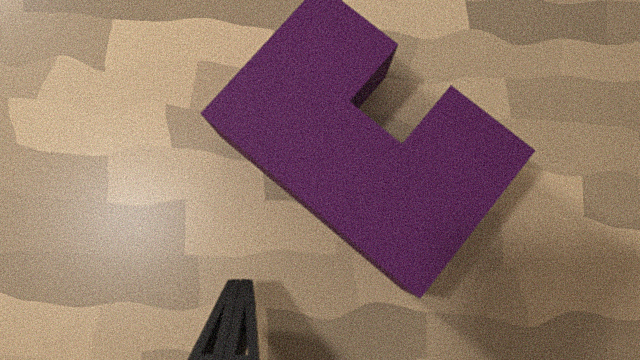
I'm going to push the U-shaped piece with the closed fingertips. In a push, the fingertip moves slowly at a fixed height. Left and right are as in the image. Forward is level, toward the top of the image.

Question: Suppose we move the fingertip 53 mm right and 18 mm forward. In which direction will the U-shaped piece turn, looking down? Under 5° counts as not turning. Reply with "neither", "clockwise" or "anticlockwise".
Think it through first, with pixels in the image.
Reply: The push goes from (242, 294) to (434, 226).
In the image, it goes mostly right.
The center of mass is at (359, 146).
The push's line passes below the center of mass.
Pushing right, below the center of mass, turns it counterclockwise.
Answer: anticlockwise
